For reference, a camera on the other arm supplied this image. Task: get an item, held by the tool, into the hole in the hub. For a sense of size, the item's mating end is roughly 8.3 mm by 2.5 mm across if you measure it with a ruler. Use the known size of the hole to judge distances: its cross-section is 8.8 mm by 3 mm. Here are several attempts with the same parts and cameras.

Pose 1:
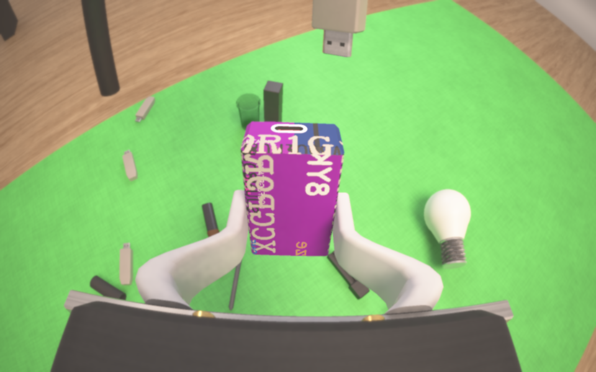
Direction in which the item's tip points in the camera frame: [-0.03, 0.81, 0.58]

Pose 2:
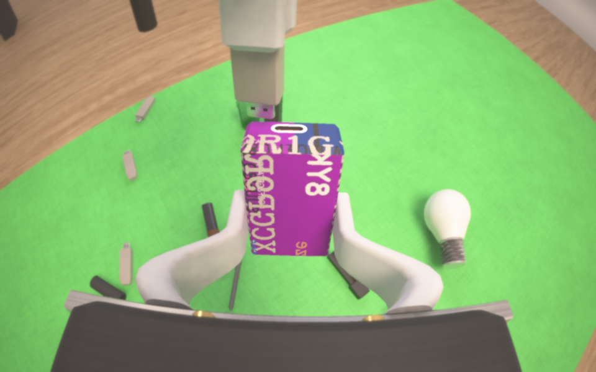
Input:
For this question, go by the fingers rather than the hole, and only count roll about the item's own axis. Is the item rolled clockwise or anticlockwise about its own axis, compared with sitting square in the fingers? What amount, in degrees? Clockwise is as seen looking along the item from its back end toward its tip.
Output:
0 degrees
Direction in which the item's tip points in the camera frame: [-0.04, 0.64, 0.77]

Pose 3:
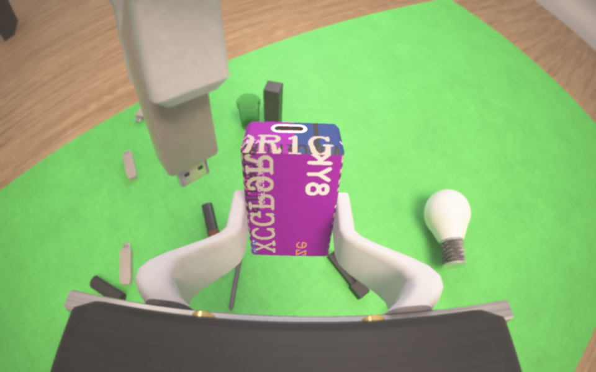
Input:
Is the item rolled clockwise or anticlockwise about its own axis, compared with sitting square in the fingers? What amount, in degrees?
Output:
0 degrees
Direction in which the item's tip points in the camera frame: [-0.03, 0.68, 0.73]

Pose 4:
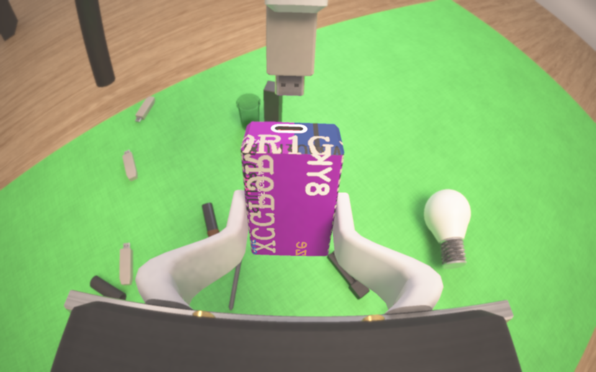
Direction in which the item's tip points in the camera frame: [-0.03, 0.77, 0.64]

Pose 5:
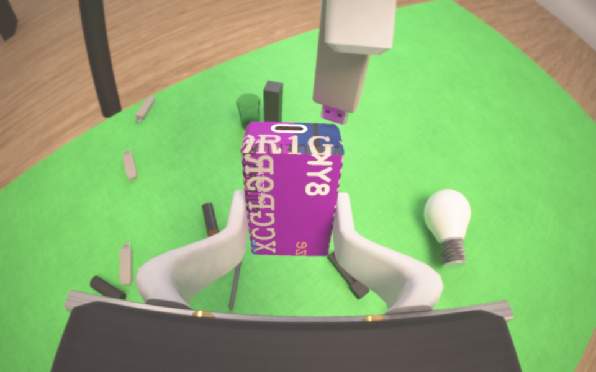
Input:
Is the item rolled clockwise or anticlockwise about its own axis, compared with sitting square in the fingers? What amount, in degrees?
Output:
22 degrees clockwise
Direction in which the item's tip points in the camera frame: [-0.05, 0.63, 0.78]

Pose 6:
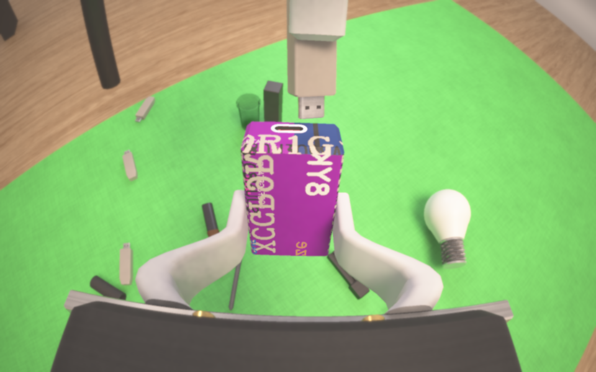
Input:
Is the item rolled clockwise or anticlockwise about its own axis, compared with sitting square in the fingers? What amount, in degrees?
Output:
19 degrees anticlockwise
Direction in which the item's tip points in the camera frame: [0.01, 0.90, 0.43]

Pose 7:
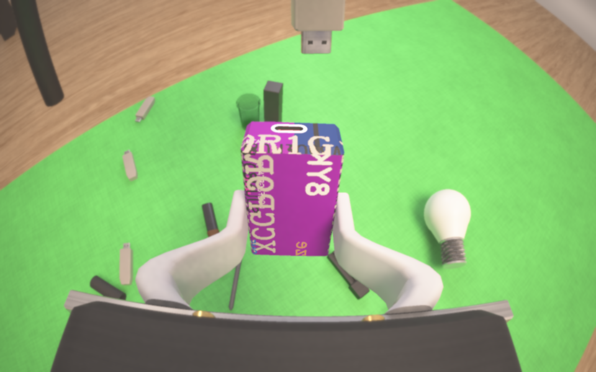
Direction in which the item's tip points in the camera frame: [0.00, 0.76, 0.66]

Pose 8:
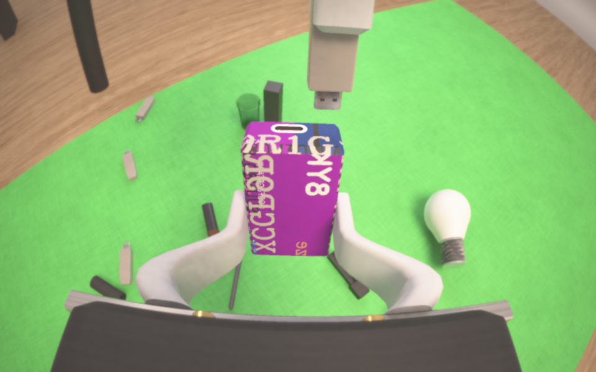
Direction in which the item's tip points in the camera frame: [-0.03, 0.77, 0.64]
